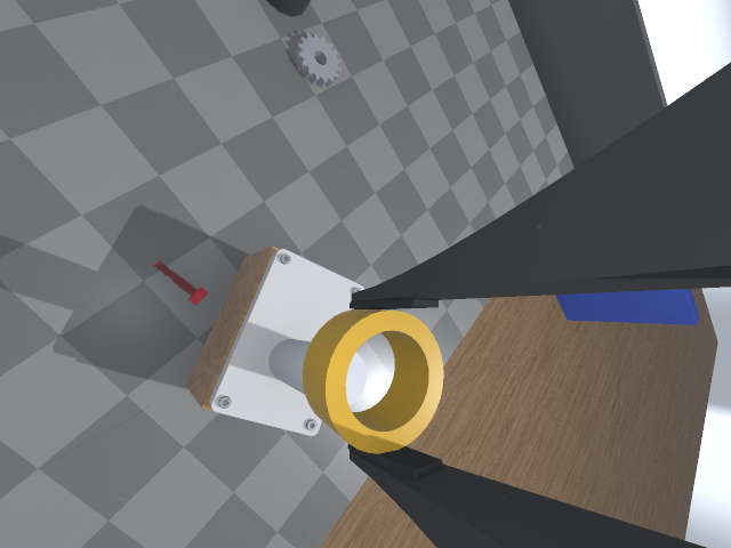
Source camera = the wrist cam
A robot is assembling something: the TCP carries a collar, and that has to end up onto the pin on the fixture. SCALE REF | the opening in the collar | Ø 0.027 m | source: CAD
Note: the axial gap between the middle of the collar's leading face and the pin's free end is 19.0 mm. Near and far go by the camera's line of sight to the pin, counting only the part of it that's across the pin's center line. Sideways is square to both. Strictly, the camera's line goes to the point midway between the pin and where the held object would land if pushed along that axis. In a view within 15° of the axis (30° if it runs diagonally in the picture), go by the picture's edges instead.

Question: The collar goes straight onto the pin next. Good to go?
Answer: No. Tilt the collar's back end 3° toward the top of the picture, pivoting on its leading end. Shift the collar 4.8 mm toward the bottom of the picture and 3.5 mm further from the camera. Then slide it straight on.
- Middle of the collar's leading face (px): (359, 368)
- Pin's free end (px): (340, 377)
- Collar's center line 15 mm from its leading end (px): (384, 378)
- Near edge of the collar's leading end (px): (306, 351)
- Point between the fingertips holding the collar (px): (361, 371)
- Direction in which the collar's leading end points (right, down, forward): [-0.48, 0.06, 0.87]
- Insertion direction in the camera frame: [-0.48, 0.12, 0.87]
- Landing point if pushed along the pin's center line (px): (335, 362)
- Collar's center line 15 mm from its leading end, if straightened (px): (384, 374)
